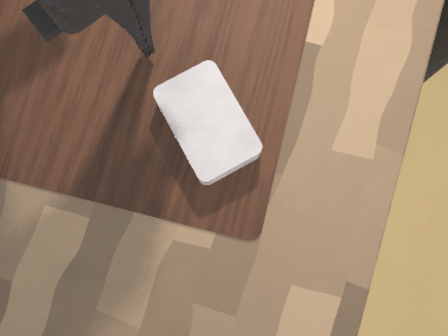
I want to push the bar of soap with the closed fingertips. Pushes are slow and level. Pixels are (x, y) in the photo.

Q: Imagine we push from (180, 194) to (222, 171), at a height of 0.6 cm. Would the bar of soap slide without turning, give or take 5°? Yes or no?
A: No
